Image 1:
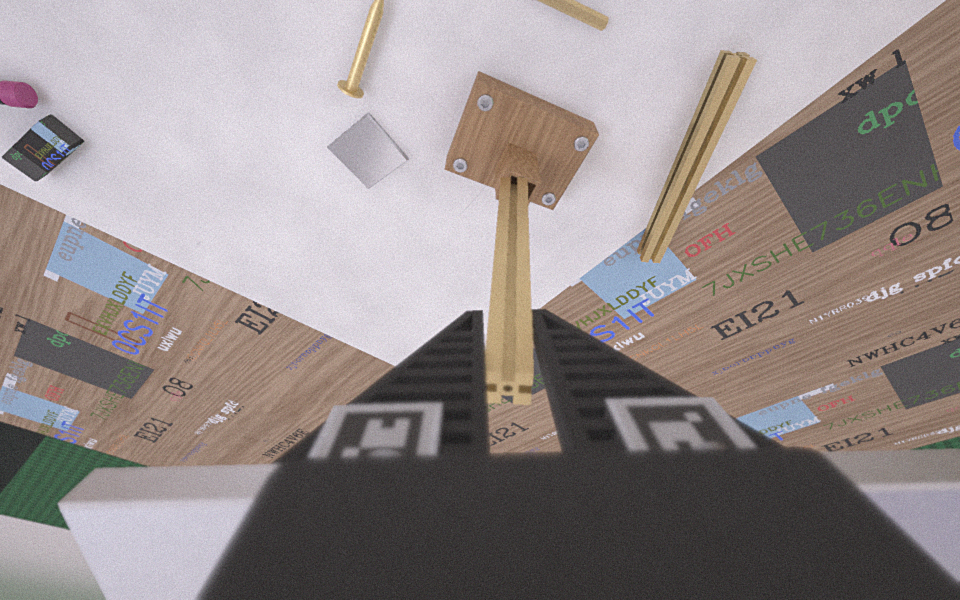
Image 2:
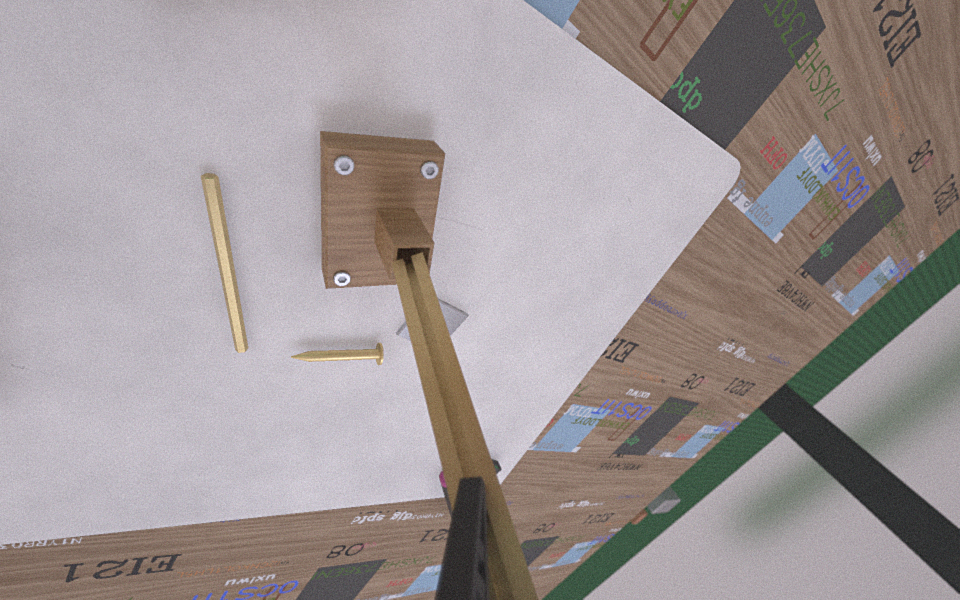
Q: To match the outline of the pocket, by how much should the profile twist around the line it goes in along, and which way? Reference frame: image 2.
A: Clockwise, 23°.

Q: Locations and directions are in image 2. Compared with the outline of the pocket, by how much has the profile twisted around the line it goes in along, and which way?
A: Anticlockwise, 23°.

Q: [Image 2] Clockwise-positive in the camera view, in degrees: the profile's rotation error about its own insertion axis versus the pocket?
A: -23°

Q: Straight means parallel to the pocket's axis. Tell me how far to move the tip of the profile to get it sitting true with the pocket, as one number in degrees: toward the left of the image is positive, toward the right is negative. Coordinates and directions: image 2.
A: 6°

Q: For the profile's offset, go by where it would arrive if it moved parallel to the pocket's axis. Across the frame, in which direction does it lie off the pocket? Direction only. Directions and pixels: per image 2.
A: left

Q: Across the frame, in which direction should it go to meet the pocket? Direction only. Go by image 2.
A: right

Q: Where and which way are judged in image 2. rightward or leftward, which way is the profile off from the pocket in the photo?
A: leftward

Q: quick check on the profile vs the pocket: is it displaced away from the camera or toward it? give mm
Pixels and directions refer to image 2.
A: away from the camera, 2 mm

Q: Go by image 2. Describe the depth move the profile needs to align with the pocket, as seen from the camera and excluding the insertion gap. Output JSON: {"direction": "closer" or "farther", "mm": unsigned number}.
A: {"direction": "closer", "mm": 2}

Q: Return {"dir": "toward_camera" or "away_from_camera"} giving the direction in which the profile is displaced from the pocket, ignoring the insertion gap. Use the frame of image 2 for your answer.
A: {"dir": "away_from_camera"}

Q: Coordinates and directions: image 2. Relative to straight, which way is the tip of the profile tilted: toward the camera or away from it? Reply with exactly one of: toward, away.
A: toward

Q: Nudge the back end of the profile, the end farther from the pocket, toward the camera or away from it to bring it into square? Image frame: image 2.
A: Toward the camera

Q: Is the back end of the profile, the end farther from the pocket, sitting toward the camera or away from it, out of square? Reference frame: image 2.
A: Away from it
